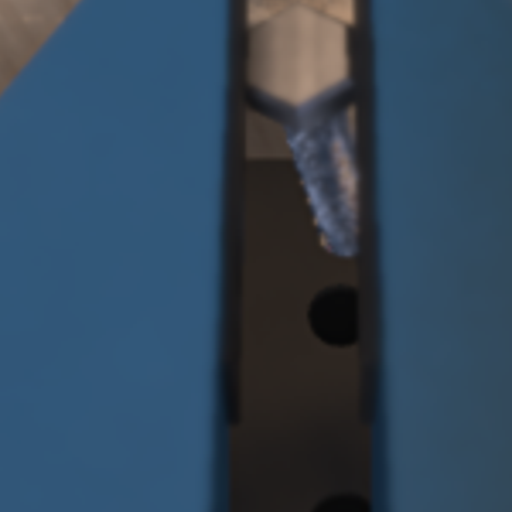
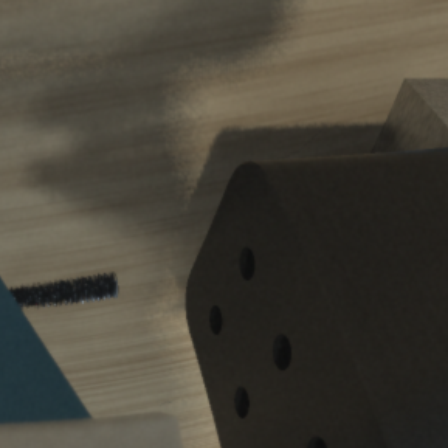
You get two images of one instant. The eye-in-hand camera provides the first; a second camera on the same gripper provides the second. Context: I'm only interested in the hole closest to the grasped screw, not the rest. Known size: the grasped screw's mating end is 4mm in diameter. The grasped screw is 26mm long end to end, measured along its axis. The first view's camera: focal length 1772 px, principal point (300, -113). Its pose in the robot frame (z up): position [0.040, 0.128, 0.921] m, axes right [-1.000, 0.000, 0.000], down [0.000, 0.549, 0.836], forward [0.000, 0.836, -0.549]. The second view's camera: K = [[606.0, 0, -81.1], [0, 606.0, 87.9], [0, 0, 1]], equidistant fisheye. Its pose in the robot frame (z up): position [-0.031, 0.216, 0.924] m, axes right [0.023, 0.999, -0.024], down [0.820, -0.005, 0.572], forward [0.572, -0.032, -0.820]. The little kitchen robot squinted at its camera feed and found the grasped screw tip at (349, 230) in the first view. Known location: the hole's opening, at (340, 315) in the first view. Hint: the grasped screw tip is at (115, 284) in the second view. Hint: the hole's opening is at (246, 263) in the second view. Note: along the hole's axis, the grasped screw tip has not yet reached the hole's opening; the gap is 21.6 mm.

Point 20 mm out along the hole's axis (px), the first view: (345, 214)
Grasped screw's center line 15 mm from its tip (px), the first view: (321, 136)
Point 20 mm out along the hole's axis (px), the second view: (123, 274)
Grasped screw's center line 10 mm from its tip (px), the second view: (45, 294)
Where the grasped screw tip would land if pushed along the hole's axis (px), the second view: (251, 272)
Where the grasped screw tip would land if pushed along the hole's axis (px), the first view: (342, 337)
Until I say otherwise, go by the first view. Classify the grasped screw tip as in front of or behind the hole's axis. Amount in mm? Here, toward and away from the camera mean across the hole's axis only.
1.8 mm in front
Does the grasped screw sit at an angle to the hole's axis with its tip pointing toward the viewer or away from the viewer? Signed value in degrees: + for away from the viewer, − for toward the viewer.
+1
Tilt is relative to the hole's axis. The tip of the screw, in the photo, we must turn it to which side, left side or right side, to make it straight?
left
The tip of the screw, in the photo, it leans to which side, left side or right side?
right
